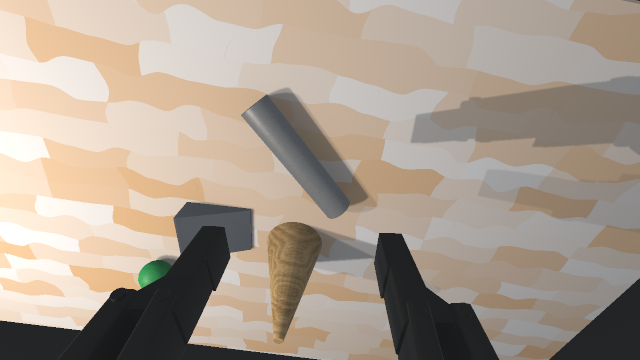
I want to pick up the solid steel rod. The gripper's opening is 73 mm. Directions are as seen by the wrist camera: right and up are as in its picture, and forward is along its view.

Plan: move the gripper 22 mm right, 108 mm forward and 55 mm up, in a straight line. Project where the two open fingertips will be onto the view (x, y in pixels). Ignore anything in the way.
[294, 153] and [374, 156]

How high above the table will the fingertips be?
4 mm

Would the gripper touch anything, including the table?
Yes

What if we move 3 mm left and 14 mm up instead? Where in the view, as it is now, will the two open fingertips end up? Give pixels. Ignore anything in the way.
[220, 214] and [369, 219]

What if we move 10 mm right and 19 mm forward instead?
[257, 234] and [386, 239]

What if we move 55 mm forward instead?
[255, 223] and [359, 227]

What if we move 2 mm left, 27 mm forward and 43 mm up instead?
[240, 159] and [363, 163]
